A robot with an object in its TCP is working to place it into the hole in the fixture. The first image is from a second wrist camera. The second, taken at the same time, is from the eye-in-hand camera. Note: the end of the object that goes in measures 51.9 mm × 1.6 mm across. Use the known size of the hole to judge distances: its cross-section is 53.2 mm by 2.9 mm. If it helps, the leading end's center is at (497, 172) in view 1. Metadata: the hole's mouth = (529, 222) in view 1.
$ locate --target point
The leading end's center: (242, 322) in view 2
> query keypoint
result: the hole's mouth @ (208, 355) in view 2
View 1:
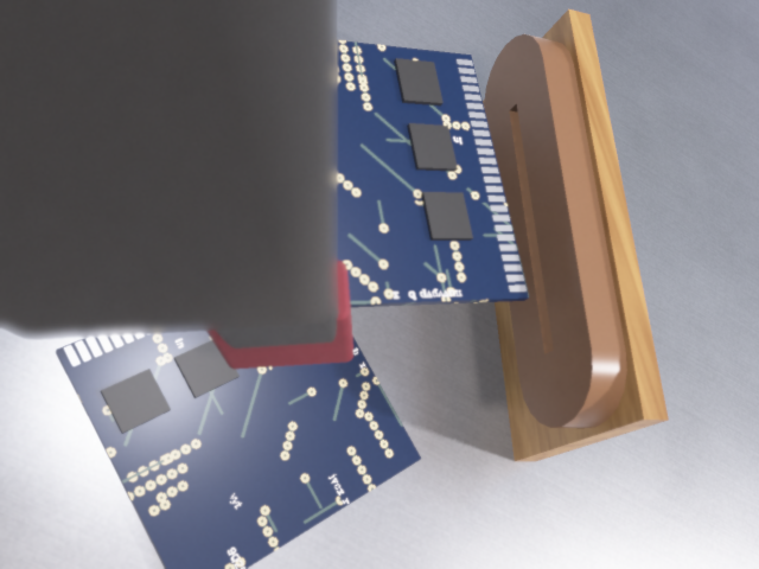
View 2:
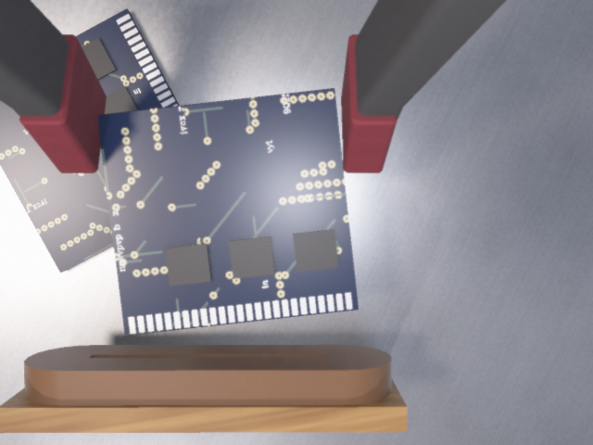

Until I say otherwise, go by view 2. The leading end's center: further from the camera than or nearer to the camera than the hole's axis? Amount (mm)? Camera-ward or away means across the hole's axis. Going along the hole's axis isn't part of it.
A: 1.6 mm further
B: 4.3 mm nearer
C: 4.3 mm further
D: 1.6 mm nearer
B
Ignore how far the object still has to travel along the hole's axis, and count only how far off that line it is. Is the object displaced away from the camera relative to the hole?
No
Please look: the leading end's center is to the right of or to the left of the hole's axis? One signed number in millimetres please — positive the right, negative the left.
7.6
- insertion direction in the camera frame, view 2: [0.00, 1.00, 0.06]
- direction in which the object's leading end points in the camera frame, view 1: [0.90, -0.03, 0.43]
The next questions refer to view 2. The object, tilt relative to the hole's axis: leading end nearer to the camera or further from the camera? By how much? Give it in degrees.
nearer, 1 deg
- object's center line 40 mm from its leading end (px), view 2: (220, 141)
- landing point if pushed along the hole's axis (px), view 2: (242, 359)
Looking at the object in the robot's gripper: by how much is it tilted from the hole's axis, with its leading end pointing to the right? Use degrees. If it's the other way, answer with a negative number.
6
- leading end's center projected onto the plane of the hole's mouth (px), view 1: (534, 178)
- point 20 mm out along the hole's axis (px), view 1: (440, 210)
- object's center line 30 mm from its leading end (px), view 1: (354, 166)
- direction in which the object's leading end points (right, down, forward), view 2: [0.11, 0.99, 0.05]
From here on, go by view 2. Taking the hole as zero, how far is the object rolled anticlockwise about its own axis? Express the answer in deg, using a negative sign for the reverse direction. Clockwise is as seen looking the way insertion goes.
0
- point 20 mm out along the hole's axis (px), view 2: (207, 268)
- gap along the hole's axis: 8.4 mm
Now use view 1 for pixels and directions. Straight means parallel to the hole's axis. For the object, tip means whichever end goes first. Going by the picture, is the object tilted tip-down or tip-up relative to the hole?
tip-up
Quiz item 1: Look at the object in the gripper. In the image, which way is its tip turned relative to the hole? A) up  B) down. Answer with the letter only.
A
